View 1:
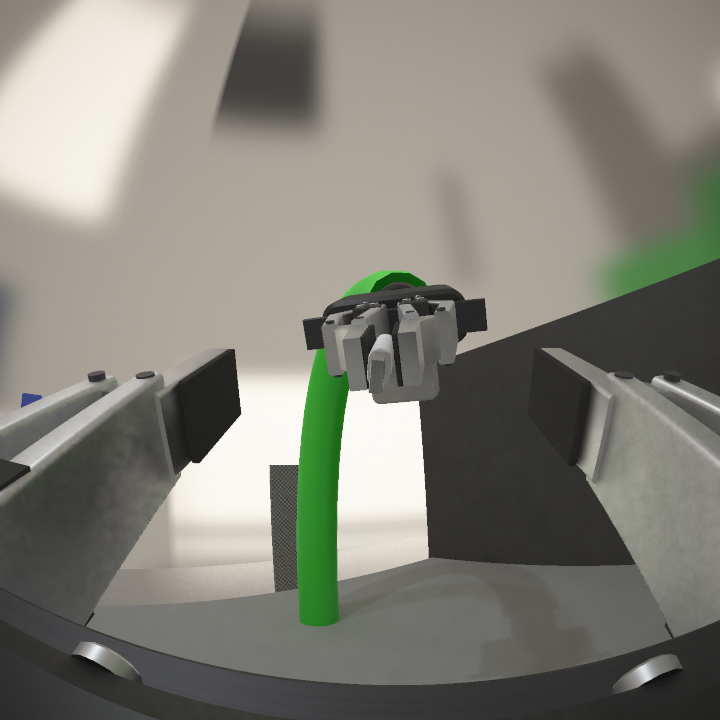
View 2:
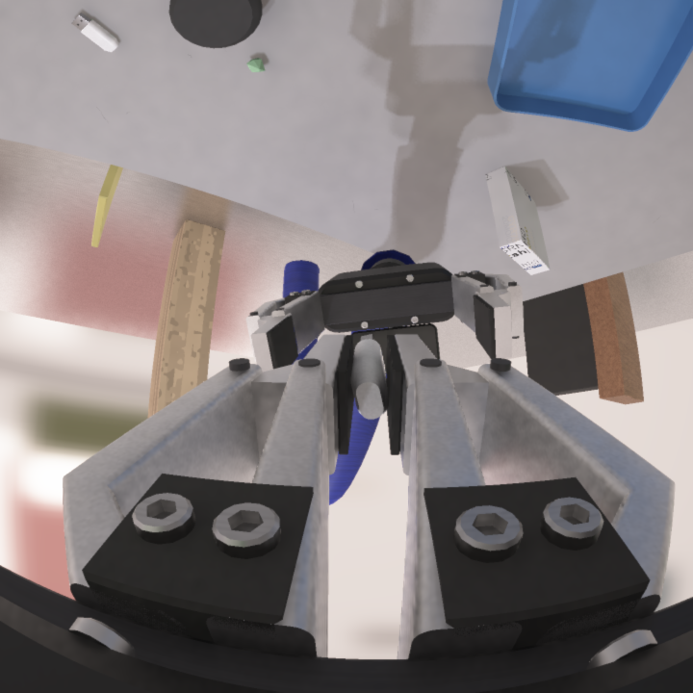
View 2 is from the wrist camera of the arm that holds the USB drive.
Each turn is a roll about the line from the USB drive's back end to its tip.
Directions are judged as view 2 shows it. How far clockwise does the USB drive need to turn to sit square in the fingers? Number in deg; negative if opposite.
12.2

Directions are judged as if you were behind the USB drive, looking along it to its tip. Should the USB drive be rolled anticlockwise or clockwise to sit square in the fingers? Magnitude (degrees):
12.2° clockwise

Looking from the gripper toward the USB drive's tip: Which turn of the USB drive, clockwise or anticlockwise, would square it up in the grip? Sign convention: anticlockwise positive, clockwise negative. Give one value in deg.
-12.2

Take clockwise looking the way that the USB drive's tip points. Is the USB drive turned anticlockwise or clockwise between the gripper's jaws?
anticlockwise
